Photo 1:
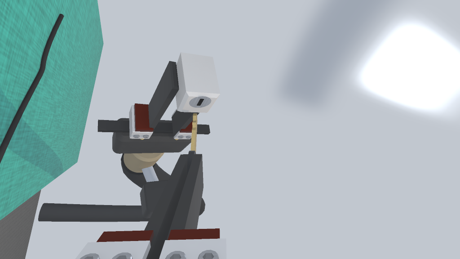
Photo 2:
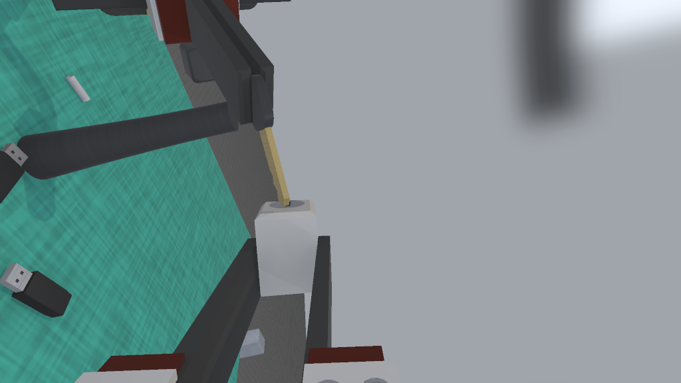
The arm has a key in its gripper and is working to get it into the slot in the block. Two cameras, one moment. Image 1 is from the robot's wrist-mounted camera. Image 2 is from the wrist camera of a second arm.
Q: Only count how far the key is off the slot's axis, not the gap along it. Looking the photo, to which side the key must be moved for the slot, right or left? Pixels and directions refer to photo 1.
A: Right
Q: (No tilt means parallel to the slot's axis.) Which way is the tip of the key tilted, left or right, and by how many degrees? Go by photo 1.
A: Right, 10 degrees
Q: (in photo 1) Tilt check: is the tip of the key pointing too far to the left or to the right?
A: right
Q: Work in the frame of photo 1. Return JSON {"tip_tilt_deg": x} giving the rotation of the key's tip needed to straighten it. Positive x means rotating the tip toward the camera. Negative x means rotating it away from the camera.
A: {"tip_tilt_deg": 6}
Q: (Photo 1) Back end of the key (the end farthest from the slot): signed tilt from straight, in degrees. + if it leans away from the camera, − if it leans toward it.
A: -6°
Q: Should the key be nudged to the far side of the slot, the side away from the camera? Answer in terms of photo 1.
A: No
